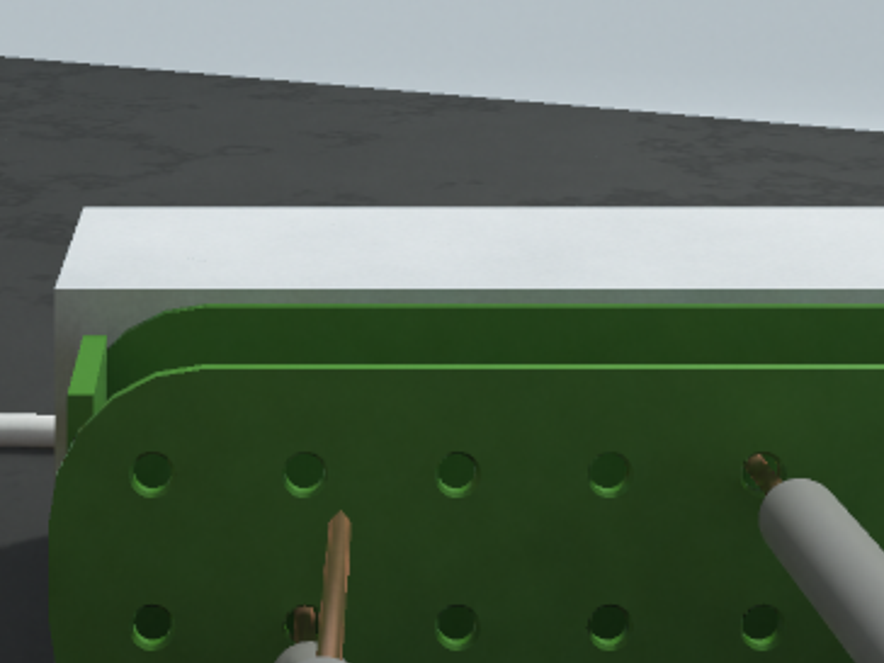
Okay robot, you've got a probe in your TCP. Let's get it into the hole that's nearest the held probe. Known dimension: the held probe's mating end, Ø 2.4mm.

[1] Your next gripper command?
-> Swing the probe's back end 6° right and 2° towards the camera, pivoting on its tip. Move the probe 3.4 mm left and 1.3 mm towards the camera. Then push it straight in.
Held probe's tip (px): (341, 512)
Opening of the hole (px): (304, 474)
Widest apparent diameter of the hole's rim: 38 px
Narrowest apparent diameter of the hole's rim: 38 px
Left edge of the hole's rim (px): (286, 477)
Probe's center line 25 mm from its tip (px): (331, 625)
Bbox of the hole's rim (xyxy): [285, 455, 323, 493]
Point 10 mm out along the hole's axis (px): (309, 508)
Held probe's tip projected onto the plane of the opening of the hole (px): (336, 481)
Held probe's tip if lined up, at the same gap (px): (308, 504)
